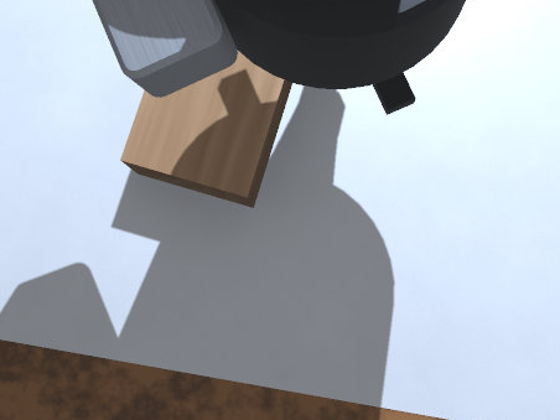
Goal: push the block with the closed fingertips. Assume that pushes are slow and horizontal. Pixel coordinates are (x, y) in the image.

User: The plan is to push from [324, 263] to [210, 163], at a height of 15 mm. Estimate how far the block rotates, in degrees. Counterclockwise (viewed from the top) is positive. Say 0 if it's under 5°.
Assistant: -29
